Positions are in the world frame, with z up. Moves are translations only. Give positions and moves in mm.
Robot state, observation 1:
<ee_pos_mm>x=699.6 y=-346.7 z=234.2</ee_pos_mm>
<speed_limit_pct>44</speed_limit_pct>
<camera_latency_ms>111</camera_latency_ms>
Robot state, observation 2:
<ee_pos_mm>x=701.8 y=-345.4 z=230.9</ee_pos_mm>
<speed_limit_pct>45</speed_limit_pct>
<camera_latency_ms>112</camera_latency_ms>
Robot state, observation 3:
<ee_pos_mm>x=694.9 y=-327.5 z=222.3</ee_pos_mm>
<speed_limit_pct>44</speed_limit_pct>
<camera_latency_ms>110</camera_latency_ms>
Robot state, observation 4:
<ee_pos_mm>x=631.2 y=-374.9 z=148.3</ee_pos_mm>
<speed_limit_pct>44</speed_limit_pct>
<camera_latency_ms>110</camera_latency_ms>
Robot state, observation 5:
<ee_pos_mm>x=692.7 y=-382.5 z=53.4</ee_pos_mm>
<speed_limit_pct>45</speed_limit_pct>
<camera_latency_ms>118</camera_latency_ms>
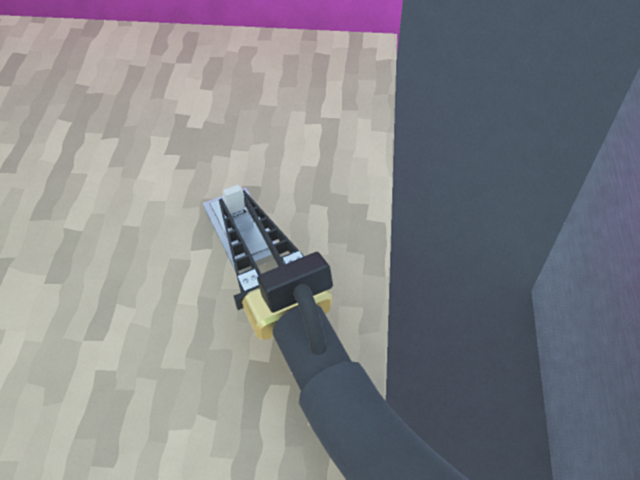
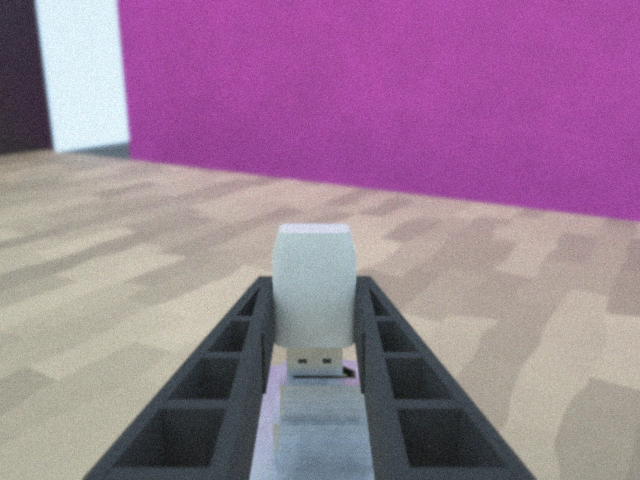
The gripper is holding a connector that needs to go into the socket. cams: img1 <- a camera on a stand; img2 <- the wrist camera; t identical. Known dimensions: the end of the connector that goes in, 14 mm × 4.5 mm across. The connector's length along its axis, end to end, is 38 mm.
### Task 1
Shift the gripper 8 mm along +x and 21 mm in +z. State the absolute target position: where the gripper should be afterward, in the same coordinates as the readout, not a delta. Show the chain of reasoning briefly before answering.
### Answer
Now at x=692.7 y=-382.5 z=53.4
Move by x=8.0 y=0.0 z=21.0
x: 692.7 + 8.0 = 700.7
y: -382.5 + 0.0 = -382.5
z: 53.4 + 21.0 = 74.4
=> x=700.7 y=-382.5 z=74.4
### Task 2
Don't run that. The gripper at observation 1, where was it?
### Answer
x=699.6 y=-346.7 z=234.2
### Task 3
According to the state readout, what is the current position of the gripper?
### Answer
x=692.7 y=-382.5 z=53.4
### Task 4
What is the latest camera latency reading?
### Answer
118 ms
